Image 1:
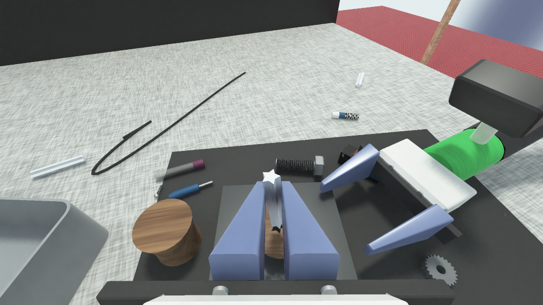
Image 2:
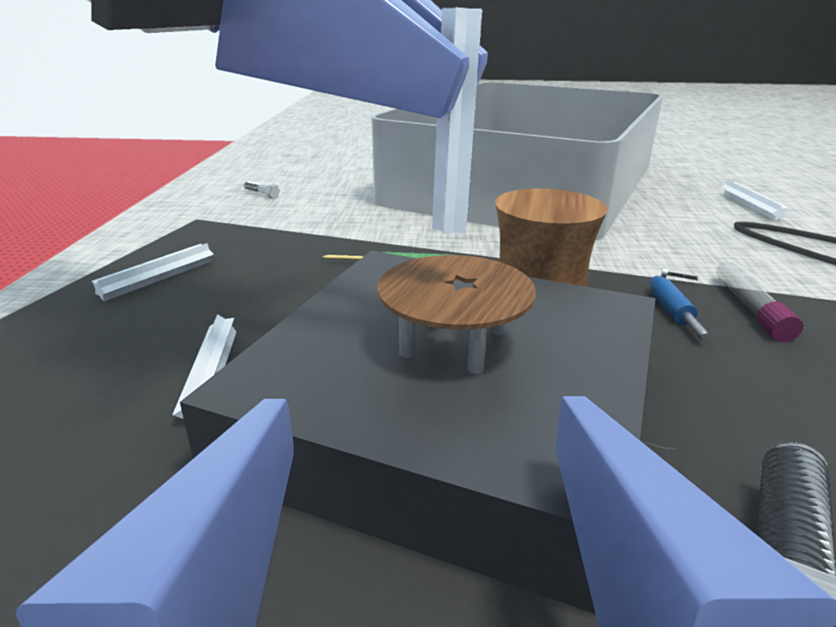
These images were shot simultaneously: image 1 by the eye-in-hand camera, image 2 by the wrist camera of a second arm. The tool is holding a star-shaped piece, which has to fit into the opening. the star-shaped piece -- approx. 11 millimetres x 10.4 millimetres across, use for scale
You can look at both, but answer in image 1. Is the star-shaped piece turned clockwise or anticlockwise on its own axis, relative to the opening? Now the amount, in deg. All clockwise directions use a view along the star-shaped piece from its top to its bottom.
2° clockwise
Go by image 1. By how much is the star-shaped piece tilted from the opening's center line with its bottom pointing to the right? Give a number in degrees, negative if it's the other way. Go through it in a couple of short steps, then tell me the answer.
Bottom at (277, 222)
50 mm back along its center line: (272, 185)
If it were straight, that would be at (278, 185)
The difference has a component of 6.4 px to the left
At about 1.64 px/mm, that's 6.4 / 1.64 = 3.9 mm
Its top leans asin(3.9 / 50) = 4° that way, so its bottom points to the right
=> 4
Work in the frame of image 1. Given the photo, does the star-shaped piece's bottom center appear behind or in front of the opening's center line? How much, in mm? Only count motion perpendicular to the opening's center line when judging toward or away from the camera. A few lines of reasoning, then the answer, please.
Image 1: bottom at (277, 222), opening at (277, 226)
Image 2: bottom at (450, 229), opening at (462, 282)
Let g be the gap along the axis, d the offset away from image 1's camera, and s the offset to the right in image 1
s ≈ 0.3 mm
In image 1 it looks 3.0 mm out along the axis: 0.41 g + 0.91 d = 3.0
In image 2 it looks 15.9 mm out along the axis: 0.9 g - 0.16 d - 0.4 s = 15.9
Solving: g = 17.0 mm, d = -4.4 mm
=> 4.4 mm in front
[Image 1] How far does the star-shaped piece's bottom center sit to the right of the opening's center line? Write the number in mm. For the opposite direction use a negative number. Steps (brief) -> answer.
Bottom at (277, 222), opening at (277, 226)
Gap along the axis ≈ 17.0 mm
Pushed straight in, it lands at (277, 231)
Its miss has a component of 0.4 px to the right
Scale that way ≈ 1.18 px/mm
Offset = 0.4 / 1.18 = 0.3 mm
=> 0.3
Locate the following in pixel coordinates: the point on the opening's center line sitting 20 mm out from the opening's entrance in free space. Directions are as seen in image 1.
(277, 215)
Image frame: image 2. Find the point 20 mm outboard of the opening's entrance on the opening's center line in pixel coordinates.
(464, 222)
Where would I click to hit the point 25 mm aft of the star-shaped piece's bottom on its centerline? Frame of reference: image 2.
(455, 145)
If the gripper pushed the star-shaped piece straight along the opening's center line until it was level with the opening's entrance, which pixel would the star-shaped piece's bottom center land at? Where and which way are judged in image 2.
(448, 280)
